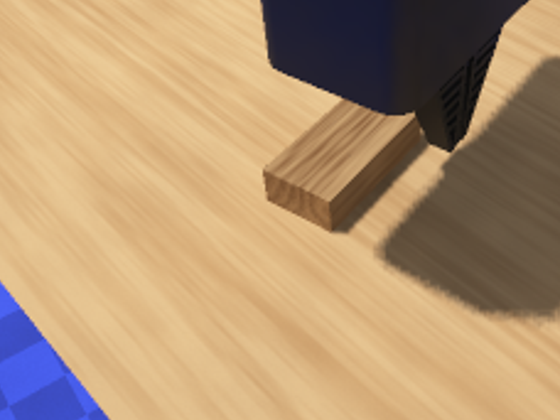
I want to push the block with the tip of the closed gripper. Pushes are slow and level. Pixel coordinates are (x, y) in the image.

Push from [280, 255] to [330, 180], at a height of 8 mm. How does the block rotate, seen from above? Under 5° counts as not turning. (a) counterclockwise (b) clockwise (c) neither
c
